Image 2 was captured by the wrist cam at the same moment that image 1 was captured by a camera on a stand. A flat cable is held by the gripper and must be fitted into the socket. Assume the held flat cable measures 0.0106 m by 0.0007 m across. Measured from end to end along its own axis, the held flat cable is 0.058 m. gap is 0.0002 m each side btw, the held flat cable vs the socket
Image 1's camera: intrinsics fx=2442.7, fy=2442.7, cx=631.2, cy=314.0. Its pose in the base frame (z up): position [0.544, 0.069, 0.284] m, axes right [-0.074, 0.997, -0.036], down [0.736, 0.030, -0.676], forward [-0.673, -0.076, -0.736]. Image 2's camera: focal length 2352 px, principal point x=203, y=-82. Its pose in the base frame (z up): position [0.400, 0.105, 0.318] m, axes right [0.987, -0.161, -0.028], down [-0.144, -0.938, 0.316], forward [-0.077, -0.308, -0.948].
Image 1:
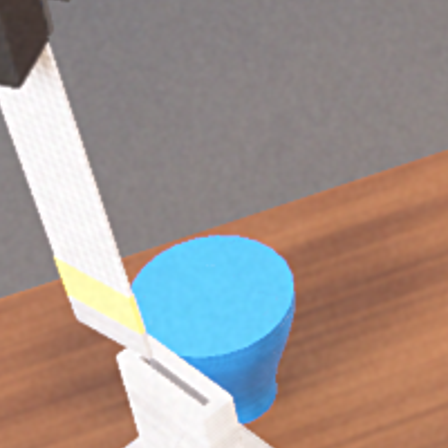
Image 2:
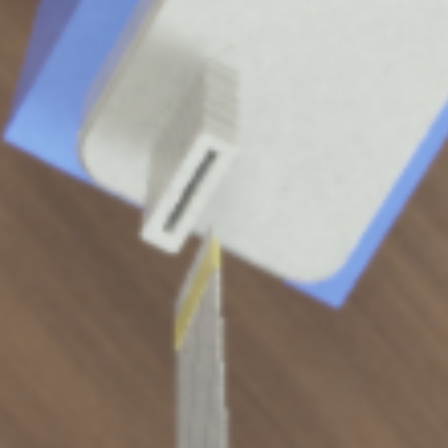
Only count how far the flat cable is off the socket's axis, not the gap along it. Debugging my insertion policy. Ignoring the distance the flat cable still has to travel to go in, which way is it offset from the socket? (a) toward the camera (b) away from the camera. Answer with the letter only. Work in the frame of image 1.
b

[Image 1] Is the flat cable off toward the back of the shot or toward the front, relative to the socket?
Toward the back

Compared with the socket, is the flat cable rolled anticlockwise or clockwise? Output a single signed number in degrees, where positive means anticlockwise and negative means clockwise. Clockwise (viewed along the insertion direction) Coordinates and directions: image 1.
+7

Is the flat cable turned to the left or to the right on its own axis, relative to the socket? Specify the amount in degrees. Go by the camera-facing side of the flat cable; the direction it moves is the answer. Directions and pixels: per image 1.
Right, 7°

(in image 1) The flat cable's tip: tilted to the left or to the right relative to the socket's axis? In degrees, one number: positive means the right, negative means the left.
+2

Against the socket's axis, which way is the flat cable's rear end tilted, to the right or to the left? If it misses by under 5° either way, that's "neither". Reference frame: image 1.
neither

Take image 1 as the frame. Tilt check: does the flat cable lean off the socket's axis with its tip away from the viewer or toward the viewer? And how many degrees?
Away, 2°
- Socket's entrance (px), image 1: x=173, y=376
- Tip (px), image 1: x=115, y=337
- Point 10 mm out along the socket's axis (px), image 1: x=157, y=314
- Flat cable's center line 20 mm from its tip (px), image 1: x=70, y=209
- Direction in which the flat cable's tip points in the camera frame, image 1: [0.06, 0.65, 0.76]
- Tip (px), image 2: x=196, y=262
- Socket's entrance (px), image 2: x=188, y=193
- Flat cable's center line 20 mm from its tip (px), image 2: x=198, y=358
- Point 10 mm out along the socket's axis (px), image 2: x=185, y=234
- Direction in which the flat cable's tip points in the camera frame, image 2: [-0.01, -0.33, 0.94]
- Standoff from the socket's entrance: 6.4 mm
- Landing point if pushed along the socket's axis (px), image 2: x=198, y=236
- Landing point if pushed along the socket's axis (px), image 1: x=126, y=376
